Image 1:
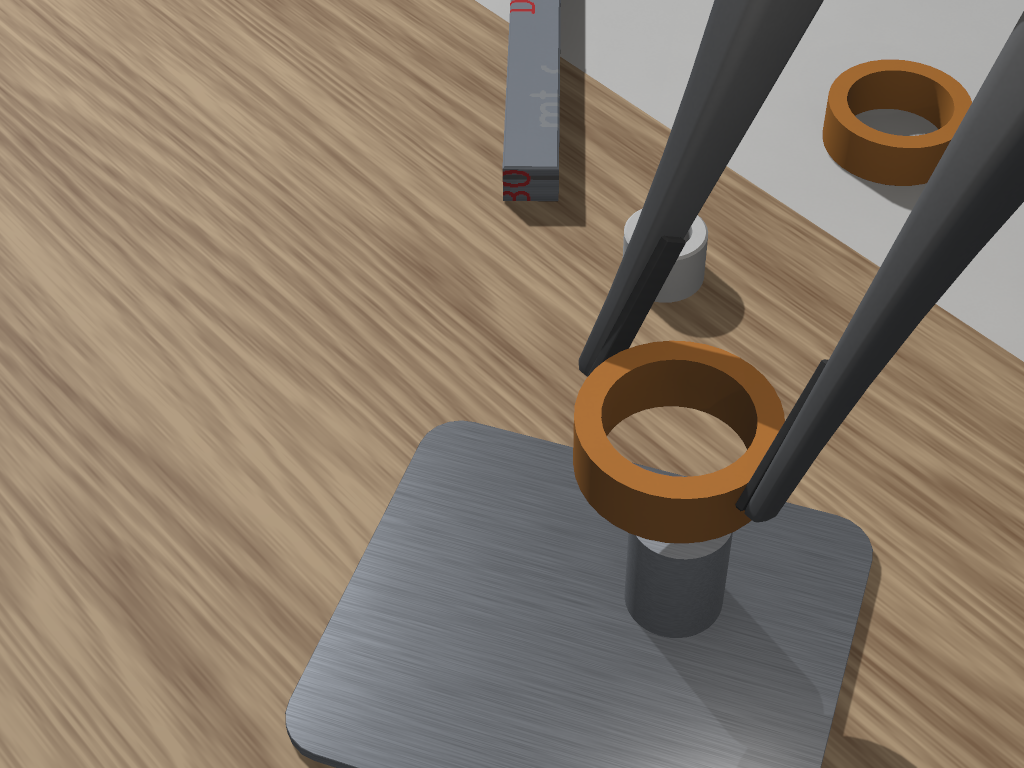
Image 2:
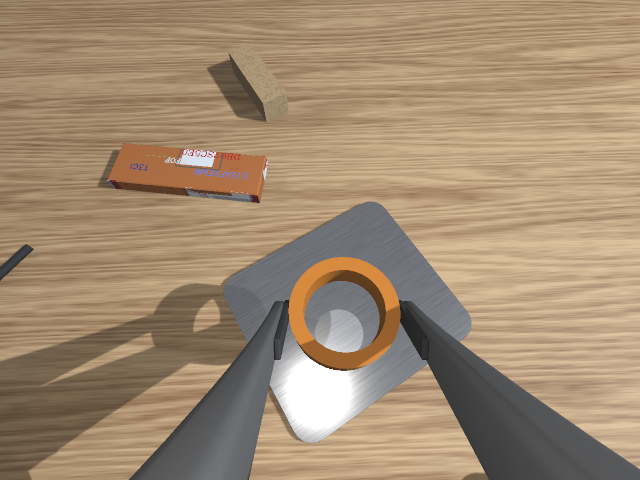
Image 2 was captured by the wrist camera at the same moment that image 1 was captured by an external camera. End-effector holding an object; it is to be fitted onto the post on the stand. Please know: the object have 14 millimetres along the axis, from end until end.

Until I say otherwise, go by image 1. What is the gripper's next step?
It's lined up and straight, so push it straight on.
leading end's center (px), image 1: [674, 462]
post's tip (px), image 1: [681, 517]
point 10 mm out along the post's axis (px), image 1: [684, 487]
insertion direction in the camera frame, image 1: [0.01, 0.67, 0.74]
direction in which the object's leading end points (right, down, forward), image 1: [0.01, 0.68, 0.74]
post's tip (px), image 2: [339, 333]
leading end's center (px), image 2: [342, 316]
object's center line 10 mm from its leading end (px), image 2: [343, 311]
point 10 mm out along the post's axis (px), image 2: [340, 329]
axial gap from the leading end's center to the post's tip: 0.020 m
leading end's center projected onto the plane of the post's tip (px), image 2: [339, 325]
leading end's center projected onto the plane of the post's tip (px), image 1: [669, 524]

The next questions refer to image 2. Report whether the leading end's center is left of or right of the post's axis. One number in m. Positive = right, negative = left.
0.000
